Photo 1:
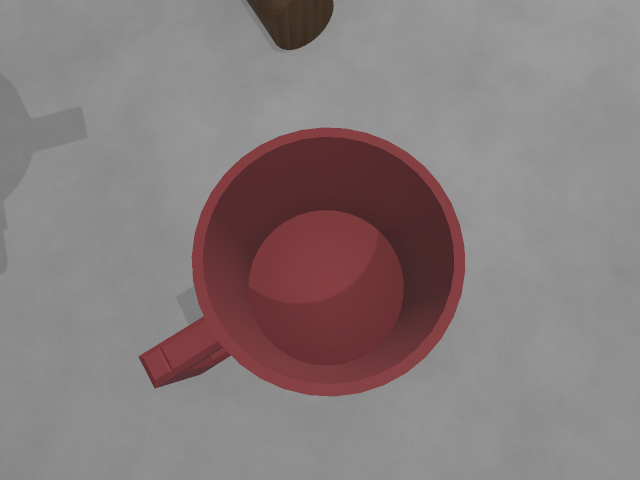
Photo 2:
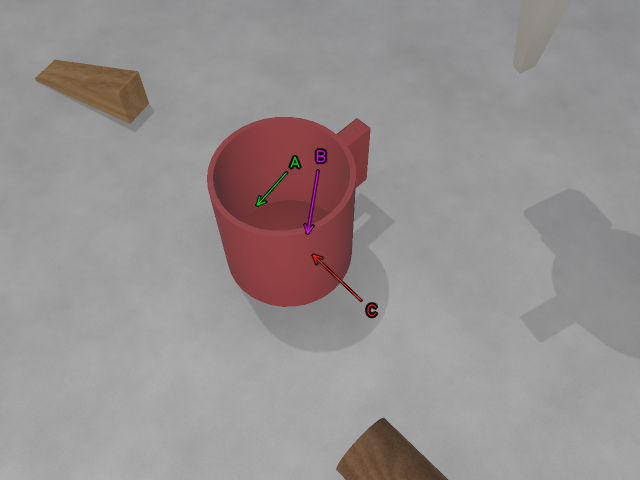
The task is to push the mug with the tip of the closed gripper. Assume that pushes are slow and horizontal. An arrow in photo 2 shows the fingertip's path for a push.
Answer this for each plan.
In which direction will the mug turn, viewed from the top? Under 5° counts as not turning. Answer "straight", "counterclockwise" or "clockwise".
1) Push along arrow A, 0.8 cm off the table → counterclockwise
